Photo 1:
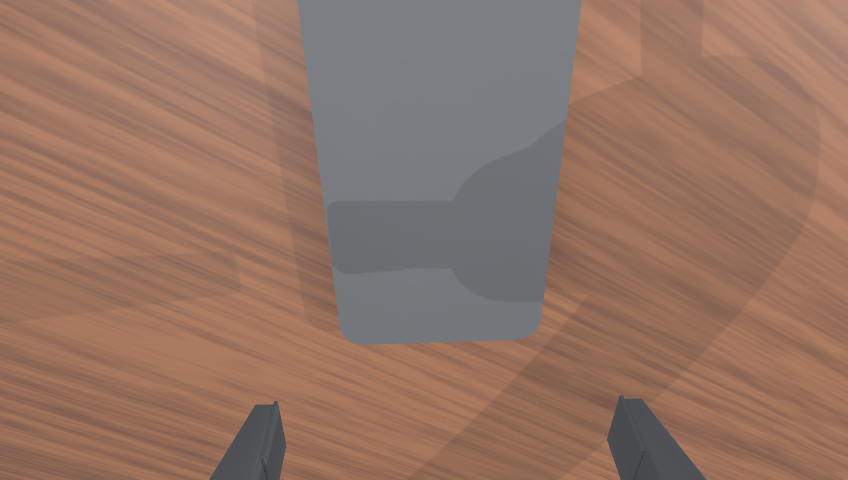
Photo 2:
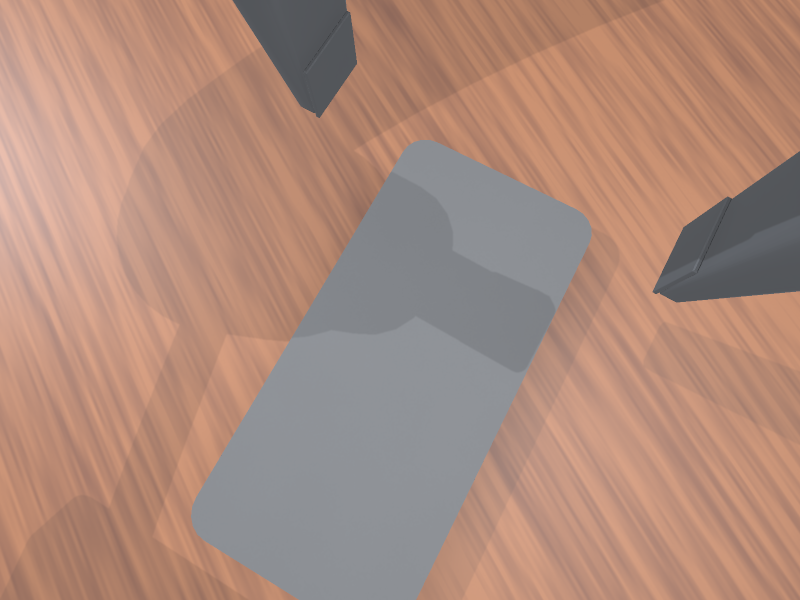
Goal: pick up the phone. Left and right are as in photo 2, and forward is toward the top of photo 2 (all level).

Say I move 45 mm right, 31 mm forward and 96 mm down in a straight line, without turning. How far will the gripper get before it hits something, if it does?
About 73 mm
